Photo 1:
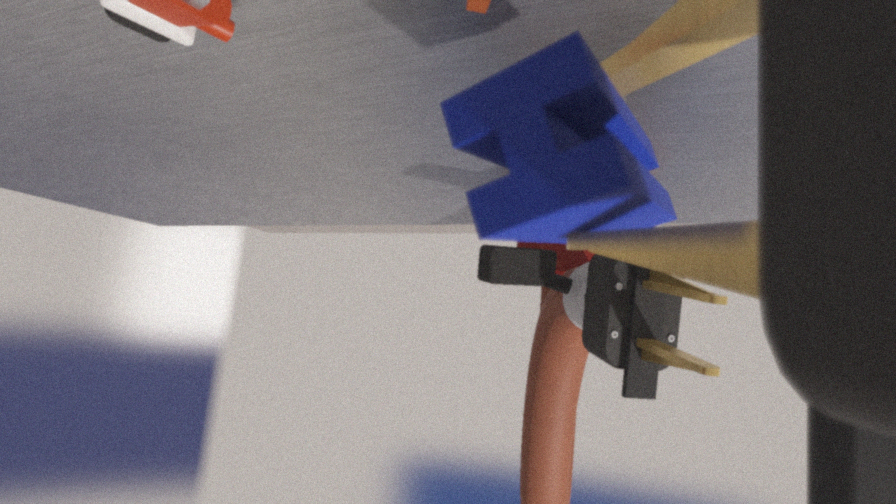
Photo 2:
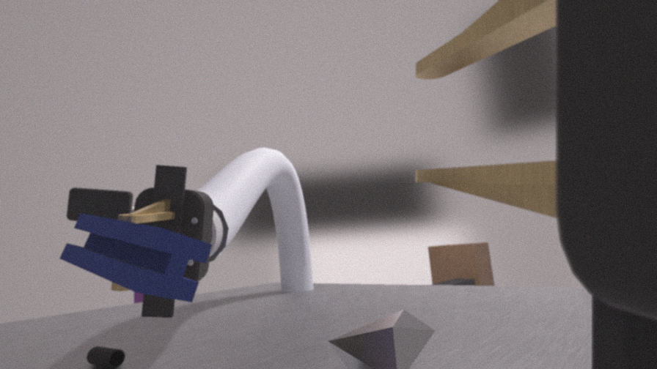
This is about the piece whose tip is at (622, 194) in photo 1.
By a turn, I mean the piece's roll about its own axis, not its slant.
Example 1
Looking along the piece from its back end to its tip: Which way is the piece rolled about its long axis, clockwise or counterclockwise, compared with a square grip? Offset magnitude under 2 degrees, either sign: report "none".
Counterclockwise
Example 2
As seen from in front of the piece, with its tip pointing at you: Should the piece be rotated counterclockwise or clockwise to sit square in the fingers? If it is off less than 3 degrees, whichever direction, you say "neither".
Counterclockwise
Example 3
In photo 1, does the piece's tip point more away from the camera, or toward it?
Away
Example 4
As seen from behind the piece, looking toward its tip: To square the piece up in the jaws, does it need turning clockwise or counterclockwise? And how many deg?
Clockwise, 17 degrees
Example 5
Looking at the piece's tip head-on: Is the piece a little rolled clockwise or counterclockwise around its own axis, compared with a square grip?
Clockwise
